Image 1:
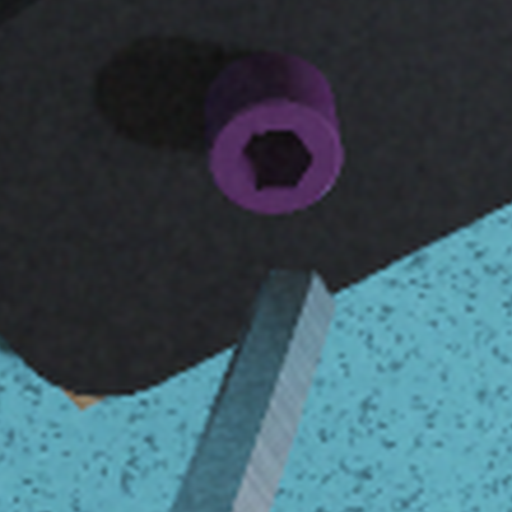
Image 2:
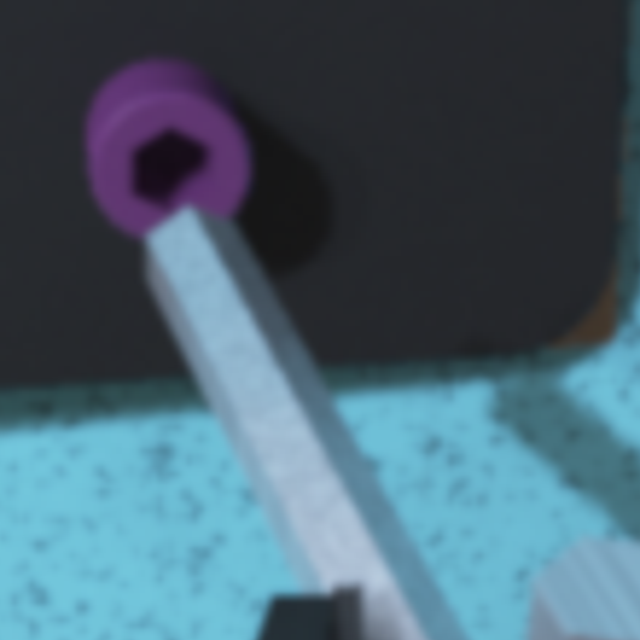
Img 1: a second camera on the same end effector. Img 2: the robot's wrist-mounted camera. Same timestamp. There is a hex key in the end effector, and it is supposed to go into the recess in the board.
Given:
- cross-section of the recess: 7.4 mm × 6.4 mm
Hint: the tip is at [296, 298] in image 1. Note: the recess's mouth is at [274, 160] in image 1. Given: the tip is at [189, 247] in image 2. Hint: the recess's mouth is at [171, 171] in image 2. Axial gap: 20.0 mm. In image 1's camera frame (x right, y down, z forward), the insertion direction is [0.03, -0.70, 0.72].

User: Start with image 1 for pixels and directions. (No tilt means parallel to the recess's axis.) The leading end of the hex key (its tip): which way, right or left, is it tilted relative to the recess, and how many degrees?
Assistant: Right, 14°
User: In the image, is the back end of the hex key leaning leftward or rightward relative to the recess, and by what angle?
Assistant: Leftward, 14°
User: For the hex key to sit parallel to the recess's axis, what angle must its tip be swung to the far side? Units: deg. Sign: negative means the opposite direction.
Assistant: -5
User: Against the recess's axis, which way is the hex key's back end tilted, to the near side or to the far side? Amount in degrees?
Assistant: 5° to the near side
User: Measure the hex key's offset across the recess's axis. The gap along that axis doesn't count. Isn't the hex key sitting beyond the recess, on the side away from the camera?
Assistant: Yes
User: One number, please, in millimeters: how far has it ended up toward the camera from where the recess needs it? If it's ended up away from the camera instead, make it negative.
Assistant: -1 mm
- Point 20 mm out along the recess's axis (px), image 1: [287, 289]
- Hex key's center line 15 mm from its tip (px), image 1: [258, 404]
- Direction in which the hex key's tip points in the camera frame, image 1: [0.29, -0.64, 0.71]
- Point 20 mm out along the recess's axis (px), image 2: [190, 263]
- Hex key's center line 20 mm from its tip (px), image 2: [273, 408]
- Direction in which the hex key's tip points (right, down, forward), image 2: [-0.36, -0.56, 0.75]
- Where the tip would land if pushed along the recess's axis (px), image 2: [170, 156]
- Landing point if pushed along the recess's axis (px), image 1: [282, 169]
